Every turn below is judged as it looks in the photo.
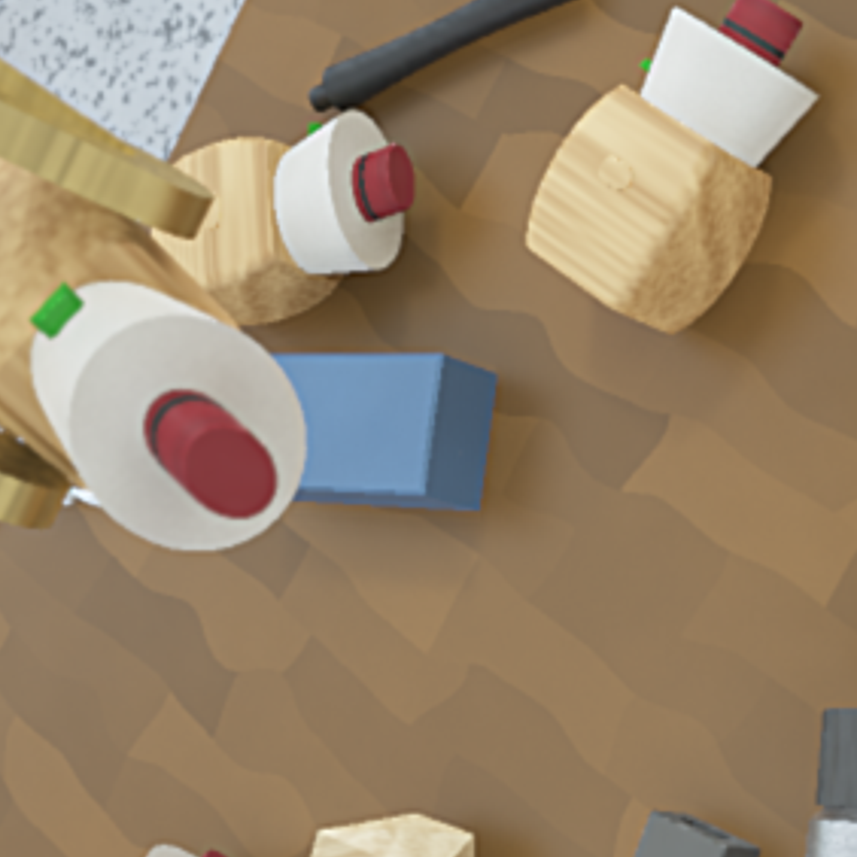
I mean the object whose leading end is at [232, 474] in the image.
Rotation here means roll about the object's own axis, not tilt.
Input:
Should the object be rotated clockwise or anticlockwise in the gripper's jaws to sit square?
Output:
Anticlockwise

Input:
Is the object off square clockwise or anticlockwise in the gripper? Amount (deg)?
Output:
Clockwise, 19.8°
